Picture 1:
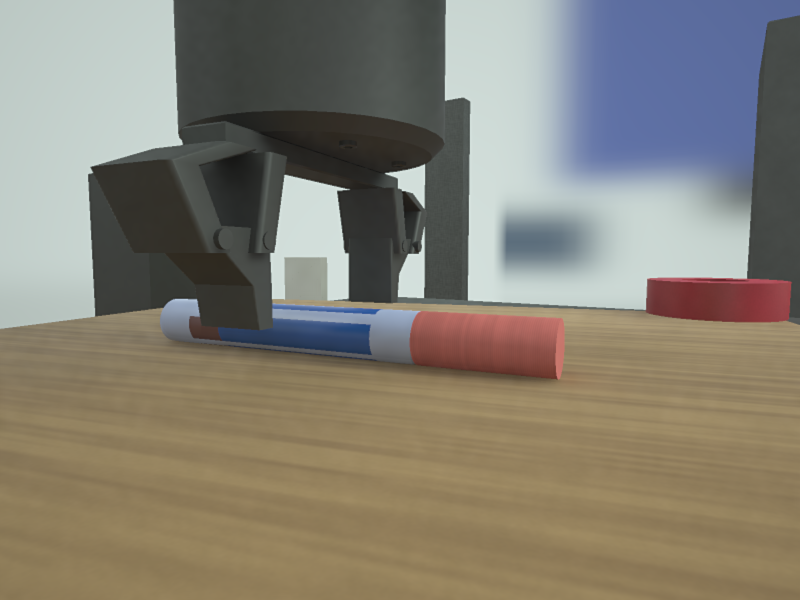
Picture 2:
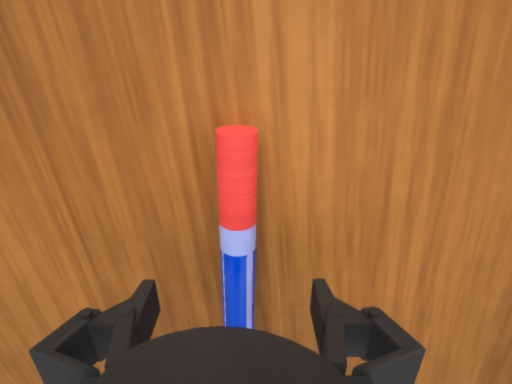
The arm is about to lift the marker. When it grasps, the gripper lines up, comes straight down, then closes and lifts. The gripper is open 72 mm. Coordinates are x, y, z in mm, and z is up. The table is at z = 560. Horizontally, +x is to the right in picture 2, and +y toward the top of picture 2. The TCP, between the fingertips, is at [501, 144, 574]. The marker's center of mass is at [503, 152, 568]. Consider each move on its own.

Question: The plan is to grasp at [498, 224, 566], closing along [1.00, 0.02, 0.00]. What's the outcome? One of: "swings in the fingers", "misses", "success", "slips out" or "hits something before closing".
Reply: success

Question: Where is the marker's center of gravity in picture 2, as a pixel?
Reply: [238, 274]

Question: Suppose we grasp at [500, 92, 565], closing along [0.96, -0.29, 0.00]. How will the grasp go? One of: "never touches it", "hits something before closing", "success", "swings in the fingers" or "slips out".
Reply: success

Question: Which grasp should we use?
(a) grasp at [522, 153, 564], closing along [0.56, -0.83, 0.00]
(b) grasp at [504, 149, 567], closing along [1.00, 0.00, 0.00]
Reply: (b)

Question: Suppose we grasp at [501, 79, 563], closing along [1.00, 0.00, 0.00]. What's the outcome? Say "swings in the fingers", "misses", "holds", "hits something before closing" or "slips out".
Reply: holds

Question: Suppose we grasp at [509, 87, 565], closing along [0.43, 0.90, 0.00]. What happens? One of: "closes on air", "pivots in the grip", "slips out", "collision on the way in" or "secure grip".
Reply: slips out

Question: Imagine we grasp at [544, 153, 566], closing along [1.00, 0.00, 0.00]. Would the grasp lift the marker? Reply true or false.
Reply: false

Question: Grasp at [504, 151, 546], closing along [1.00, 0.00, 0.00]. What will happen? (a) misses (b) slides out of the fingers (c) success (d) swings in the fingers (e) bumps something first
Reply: e

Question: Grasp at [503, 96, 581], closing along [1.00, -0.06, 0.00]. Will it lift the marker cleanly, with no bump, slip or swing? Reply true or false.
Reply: false
